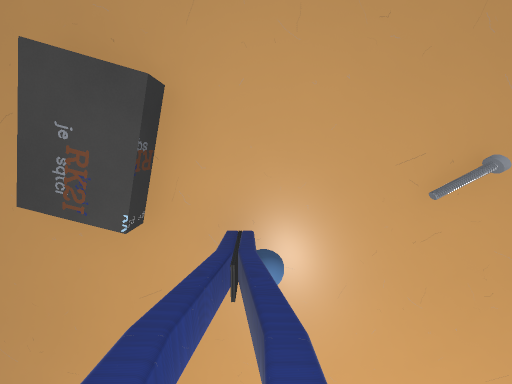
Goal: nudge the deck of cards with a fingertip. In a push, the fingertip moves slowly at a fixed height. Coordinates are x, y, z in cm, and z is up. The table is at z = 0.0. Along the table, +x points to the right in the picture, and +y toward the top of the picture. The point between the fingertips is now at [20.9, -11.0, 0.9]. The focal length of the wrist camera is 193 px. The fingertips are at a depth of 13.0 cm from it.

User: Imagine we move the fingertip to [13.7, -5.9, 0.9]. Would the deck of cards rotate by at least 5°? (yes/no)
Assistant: no

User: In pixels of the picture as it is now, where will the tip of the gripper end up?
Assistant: [122, 167]

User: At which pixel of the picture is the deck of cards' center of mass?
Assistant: [91, 145]

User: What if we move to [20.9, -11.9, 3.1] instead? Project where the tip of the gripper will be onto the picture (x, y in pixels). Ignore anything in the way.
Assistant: [237, 276]
